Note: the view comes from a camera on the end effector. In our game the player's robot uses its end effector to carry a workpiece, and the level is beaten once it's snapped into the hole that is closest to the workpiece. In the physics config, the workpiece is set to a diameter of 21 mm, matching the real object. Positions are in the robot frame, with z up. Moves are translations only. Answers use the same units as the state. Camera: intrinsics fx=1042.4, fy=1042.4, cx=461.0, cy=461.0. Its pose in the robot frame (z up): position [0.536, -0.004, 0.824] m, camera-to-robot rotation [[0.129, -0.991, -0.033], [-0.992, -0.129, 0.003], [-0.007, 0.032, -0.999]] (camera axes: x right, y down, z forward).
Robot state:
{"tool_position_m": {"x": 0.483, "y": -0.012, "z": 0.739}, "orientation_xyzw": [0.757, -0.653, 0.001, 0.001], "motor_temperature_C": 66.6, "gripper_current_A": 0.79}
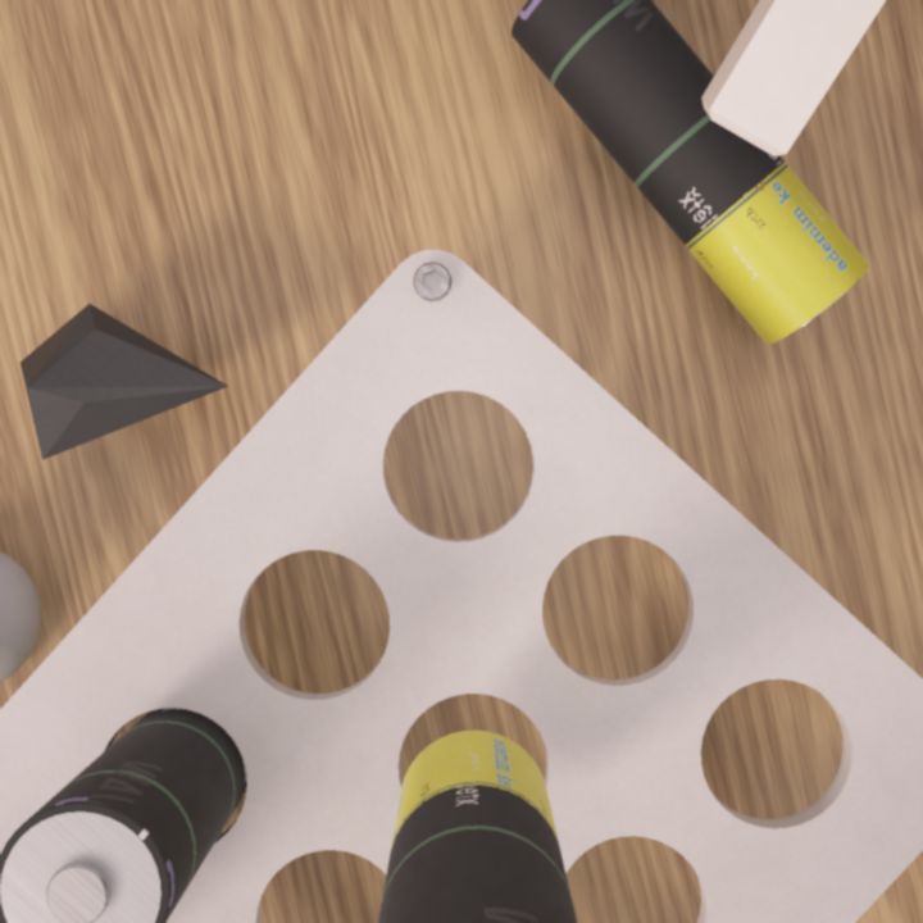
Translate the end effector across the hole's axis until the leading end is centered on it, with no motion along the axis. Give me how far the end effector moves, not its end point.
{"x": 0.001, "y": 0.000, "z": 0.000}
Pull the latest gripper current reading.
0.79 A
